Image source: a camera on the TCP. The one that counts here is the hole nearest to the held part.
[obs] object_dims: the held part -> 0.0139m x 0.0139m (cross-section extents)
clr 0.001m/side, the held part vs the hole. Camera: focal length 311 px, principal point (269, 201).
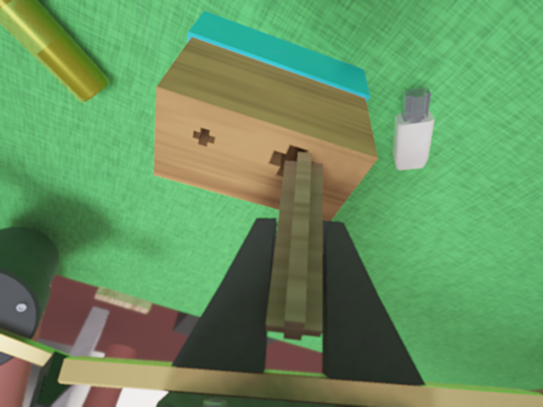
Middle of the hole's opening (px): (291, 164)
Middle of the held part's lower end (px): (303, 166)
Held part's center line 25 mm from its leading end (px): (300, 219)
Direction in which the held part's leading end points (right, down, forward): [0.11, -0.76, 0.64]
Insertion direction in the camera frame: [0.10, -0.74, 0.67]
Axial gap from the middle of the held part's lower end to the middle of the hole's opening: 0 mm
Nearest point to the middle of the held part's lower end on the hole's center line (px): (291, 164)
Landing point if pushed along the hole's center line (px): (303, 166)
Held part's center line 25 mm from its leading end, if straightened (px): (301, 218)

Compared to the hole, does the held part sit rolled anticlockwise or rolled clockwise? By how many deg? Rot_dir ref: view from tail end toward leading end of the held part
17.3° anticlockwise

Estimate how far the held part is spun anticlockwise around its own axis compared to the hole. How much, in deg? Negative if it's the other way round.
17.3

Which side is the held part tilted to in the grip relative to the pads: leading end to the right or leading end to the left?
Right

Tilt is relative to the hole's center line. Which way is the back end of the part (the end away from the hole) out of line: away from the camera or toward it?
Away from the camera

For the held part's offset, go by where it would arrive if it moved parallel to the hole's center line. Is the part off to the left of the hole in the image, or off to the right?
It's off to the right.

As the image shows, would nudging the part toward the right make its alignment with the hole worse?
Yes

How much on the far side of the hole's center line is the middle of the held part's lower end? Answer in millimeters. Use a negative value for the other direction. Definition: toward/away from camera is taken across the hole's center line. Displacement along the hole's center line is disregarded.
1
